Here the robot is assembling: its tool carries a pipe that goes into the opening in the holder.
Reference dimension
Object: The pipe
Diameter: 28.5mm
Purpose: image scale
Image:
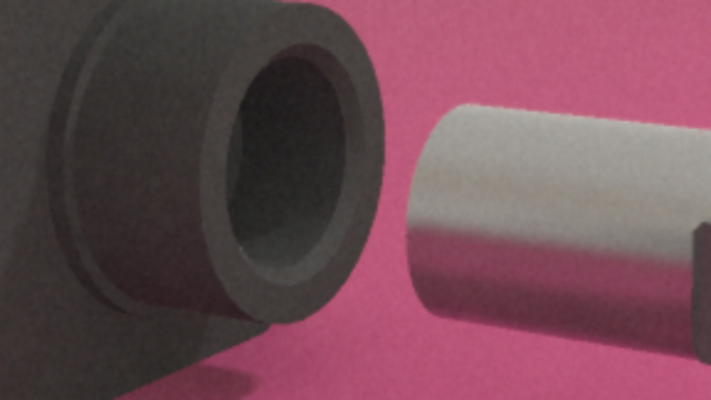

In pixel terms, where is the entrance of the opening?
[298, 164]

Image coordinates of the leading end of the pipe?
[458, 211]

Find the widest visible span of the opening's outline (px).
214 px

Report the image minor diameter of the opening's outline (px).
120 px

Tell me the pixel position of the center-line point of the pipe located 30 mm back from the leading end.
[670, 240]

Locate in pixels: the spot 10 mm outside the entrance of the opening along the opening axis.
[358, 171]

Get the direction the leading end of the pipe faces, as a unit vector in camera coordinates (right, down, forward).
[-0.86, -0.12, 0.50]

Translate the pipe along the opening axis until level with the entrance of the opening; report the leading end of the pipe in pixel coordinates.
[298, 191]

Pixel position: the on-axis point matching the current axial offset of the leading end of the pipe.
[458, 183]

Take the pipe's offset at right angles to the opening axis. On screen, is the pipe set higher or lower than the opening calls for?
lower

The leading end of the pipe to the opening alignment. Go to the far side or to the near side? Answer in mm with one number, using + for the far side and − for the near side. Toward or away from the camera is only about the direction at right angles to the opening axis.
-1

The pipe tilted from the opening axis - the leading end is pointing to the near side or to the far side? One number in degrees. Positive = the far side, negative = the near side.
-3
